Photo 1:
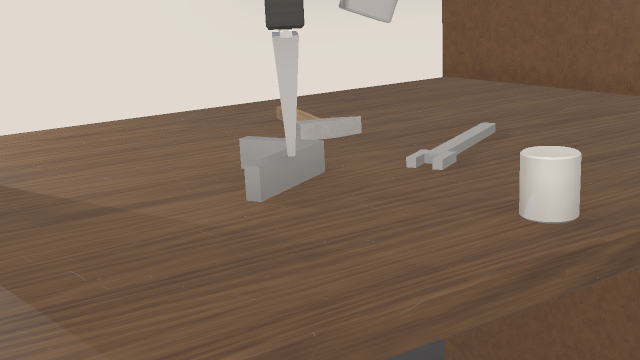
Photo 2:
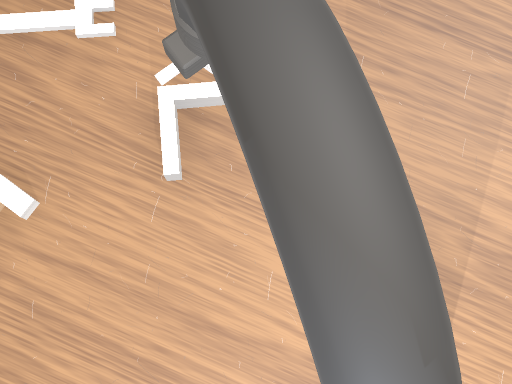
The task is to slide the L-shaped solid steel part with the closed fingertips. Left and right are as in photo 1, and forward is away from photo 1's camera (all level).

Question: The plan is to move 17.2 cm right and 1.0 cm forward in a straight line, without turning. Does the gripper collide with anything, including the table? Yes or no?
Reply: No
